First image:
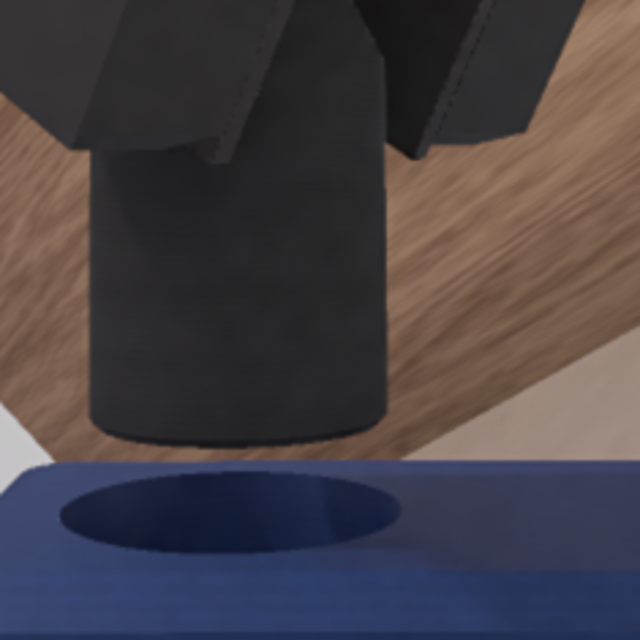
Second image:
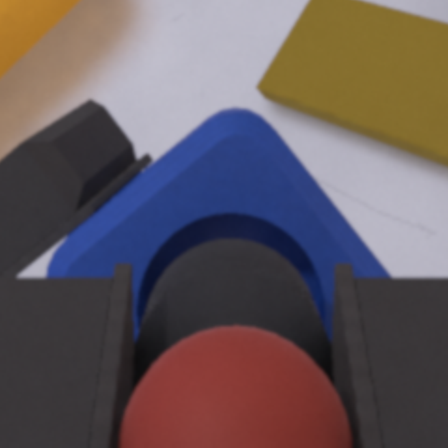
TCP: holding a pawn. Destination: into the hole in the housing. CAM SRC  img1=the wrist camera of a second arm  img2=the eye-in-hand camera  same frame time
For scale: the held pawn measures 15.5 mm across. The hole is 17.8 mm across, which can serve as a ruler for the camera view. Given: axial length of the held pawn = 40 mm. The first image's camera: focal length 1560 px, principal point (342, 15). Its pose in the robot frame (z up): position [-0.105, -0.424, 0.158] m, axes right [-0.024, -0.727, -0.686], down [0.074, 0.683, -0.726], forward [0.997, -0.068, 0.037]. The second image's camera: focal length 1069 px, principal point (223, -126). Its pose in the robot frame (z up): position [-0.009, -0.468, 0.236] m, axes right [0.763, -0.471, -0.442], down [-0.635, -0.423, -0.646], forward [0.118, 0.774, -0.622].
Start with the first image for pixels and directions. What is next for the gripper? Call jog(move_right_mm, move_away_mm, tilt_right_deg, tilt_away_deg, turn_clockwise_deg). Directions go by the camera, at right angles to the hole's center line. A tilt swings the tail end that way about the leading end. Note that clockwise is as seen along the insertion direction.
jog(-0.4, 0.3, 0, 0, 0)
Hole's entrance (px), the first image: (232, 508)
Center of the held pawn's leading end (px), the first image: (239, 421)
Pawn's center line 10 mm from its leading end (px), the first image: (238, 227)
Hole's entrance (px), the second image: (230, 311)
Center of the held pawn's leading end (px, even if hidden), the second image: (231, 328)
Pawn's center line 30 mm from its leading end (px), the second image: (234, 438)
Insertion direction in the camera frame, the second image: [0.00, 0.18, 0.98]
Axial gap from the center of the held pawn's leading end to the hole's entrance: 4.5 mm
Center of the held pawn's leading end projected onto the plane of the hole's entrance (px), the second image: (230, 316)
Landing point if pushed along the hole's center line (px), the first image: (239, 510)

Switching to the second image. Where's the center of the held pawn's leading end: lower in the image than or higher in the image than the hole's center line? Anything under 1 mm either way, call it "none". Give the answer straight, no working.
none
